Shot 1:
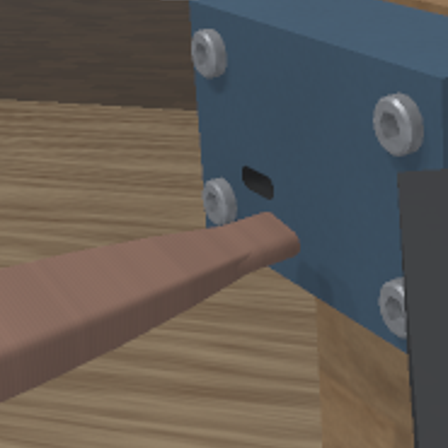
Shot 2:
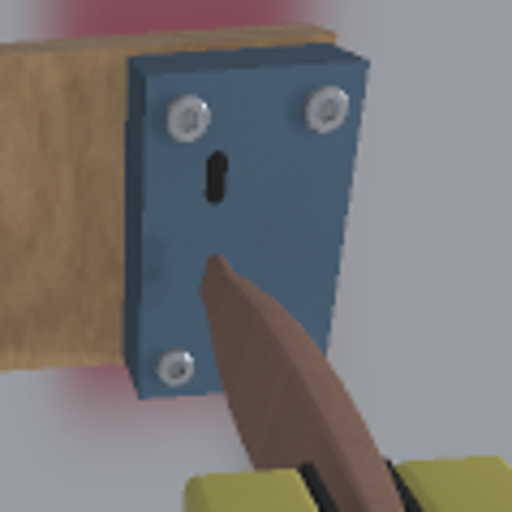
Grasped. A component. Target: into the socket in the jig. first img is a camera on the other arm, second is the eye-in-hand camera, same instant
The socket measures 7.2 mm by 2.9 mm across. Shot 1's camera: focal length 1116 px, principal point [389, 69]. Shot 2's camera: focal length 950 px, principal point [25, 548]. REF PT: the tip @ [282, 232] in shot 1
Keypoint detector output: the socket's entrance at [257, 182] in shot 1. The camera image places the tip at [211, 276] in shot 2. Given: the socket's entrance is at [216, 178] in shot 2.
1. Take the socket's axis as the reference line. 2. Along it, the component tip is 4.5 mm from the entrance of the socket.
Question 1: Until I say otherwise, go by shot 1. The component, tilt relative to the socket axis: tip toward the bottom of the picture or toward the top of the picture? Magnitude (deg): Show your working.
Tip at [282, 232]
20 mm back along its center line: [104, 294]
If it were straight, that would be at [102, 289]
The difference has a component of 5.9 px toward the bottom of the picture
At about 10.63 px/mm, that's 5.9 / 10.63 = 0.6 mm
Its rear end leans asin(0.6 / 20) = 2° that way, so its tip points toward the top of the picture
Answer: Up, 2°
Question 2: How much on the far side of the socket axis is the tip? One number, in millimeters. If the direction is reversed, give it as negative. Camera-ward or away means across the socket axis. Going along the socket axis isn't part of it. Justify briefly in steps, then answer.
Shot 1: tip at [282, 232], socket at [257, 182]
Shot 2: tip at [211, 276], socket at [216, 178]
Let g be the gap along the axis, d the offset away from shot 1's camera, and s the offset downward in shot 1
s ≈ 6.1 mm
In shot 1 it looks -1.1 mm out along the axis: 0.89 g + 0.46 d - 0.01 s = -1.1
In shot 2 it looks 9.5 mm out along the axis: 0.35 g - 0.89 d - 0.29 s = 9.5
Solving: g = 4.5 mm, d = -10.9 mm
Answer: -10.9
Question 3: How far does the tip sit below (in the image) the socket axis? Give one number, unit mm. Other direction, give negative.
6.1
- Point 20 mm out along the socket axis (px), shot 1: [93, 228]
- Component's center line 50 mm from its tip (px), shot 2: [312, 456]
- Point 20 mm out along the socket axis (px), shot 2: [254, 220]
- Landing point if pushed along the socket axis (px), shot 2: [204, 266]
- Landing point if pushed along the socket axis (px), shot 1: [317, 221]
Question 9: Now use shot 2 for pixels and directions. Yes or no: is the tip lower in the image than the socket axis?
Yes
